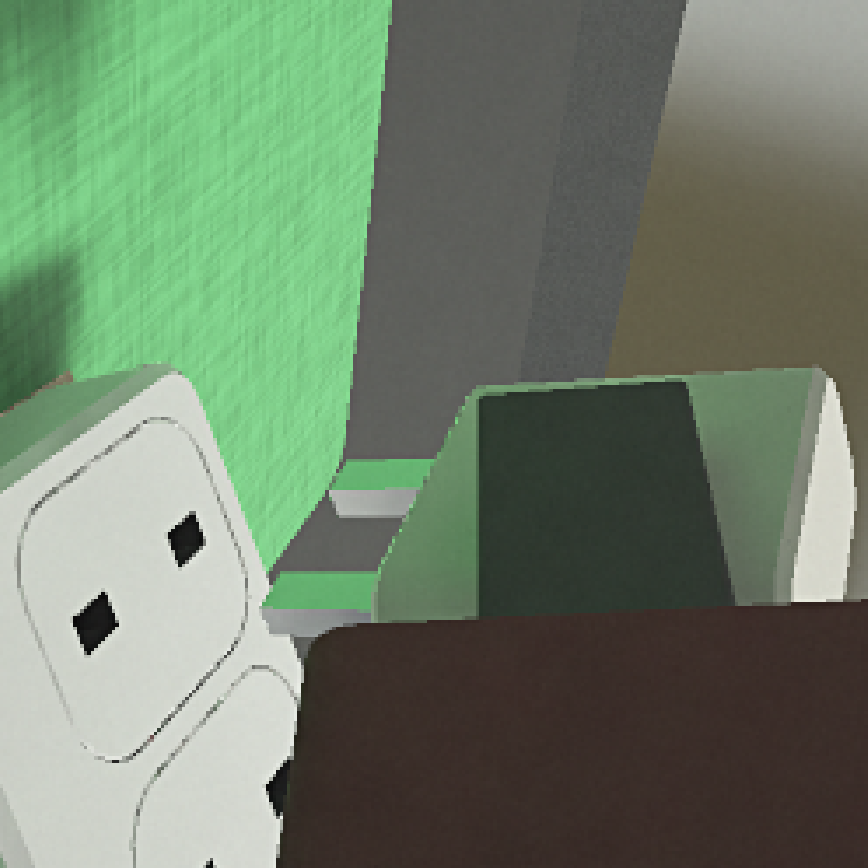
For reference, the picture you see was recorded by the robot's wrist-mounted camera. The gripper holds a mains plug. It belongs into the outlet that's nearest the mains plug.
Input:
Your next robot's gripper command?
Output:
Swing the mains plug's rear end 7° toward the top of the picture and 3° to the near side, pivoting on its leading end. Twist it 12° clockwise, as seen from its rear end. Shift the mains plug 1.4 mm toward the bottom of the picture and 4.2 mm to the near side. Then push it straight in.
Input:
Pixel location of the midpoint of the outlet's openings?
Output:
(143, 578)
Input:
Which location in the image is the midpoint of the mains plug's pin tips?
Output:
(307, 543)
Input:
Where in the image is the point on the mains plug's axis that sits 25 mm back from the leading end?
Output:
(501, 542)
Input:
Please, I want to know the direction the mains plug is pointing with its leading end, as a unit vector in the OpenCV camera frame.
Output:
[-0.86, 0.11, 0.49]
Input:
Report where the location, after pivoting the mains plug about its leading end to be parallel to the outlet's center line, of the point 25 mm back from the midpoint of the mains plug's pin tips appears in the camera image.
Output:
(492, 515)
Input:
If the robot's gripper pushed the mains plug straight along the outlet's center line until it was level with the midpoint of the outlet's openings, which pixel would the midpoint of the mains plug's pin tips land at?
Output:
(162, 564)
